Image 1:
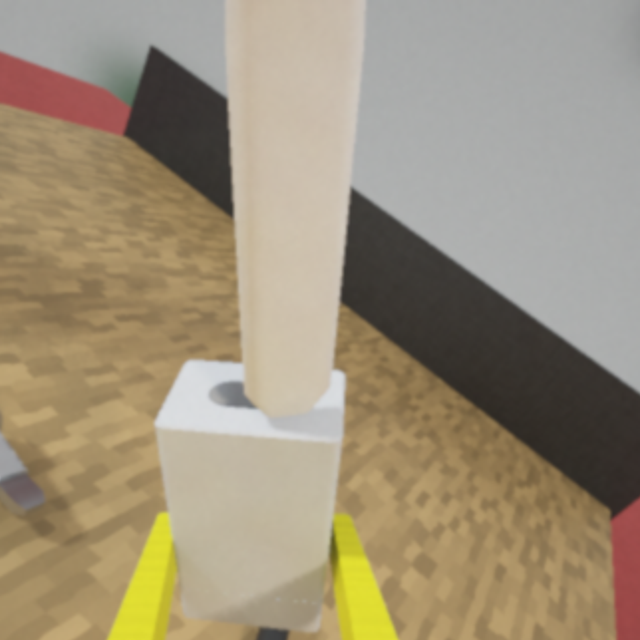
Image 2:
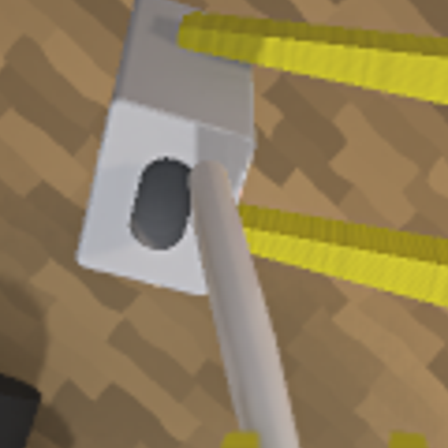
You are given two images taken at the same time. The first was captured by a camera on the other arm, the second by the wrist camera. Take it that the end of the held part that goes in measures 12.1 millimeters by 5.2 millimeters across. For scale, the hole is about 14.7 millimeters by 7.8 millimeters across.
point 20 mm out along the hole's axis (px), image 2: (154, 281)
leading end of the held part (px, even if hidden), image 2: (206, 186)
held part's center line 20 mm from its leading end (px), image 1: (290, 277)
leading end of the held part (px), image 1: (287, 408)
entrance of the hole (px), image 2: (163, 205)
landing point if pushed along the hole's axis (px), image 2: (206, 182)
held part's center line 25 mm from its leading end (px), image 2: (232, 289)
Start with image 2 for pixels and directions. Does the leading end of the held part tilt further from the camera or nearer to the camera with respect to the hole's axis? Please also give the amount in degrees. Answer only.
1 degree nearer
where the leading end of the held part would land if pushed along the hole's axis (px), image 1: (286, 415)
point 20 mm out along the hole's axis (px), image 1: (255, 261)
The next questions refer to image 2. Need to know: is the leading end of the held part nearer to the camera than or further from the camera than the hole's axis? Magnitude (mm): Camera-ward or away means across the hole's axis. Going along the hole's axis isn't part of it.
4.3 mm nearer
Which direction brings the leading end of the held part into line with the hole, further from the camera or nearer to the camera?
further
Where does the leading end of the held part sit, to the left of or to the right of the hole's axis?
right
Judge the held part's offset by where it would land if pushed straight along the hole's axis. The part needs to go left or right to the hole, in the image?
Left
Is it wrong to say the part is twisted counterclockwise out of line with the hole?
No
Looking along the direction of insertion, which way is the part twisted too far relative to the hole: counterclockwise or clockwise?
counterclockwise
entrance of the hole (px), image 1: (256, 395)
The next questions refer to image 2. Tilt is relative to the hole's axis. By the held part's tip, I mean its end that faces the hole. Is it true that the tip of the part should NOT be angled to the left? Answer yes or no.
yes
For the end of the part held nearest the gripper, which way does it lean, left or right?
right
